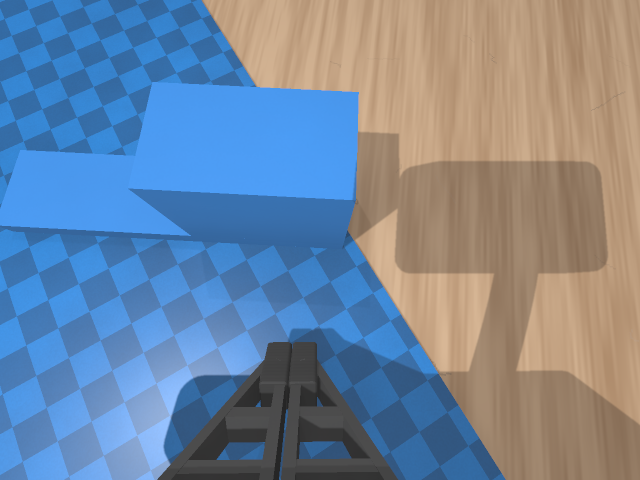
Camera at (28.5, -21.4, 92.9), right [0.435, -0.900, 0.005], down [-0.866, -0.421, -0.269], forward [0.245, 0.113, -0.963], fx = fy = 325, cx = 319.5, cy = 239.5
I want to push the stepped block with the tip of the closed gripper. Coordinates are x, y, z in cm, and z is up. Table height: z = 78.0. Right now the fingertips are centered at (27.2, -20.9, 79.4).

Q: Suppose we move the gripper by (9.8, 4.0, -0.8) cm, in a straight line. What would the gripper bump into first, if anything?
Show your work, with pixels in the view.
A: Path of the gripper's tip: (292, 354) to (312, 131)
Height above the table: 1.4 cm to 0.6 cm
After 4.3 cm, a finger hits the stepped block at (320, 237).
Answer: The stepped block

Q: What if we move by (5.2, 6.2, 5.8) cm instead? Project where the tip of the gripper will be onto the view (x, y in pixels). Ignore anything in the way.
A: (163, 90)

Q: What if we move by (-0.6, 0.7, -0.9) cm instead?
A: (272, 359)

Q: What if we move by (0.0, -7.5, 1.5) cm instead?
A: (497, 464)
